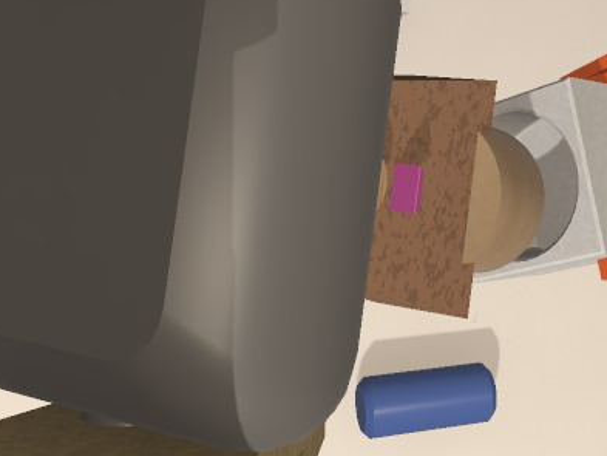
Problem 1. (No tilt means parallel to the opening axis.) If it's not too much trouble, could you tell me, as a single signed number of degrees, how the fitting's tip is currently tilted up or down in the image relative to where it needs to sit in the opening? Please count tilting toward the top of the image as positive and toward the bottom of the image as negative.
-3.5°
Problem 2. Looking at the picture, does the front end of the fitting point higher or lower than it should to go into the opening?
lower
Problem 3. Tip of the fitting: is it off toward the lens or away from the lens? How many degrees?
Away from the lens, 12.6°
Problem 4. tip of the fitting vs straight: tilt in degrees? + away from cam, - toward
+12.6°
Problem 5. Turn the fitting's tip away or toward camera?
toward
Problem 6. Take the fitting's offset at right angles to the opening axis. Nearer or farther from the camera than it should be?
farther
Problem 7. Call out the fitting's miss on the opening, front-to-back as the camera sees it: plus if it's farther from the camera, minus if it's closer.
+1.8 mm
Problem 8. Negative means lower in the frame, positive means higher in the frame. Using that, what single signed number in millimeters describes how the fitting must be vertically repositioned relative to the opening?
+1.9 mm
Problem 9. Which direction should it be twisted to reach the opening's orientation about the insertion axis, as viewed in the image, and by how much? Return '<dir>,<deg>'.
counterclockwise,18.8
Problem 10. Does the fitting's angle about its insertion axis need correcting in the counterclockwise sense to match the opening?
Yes.
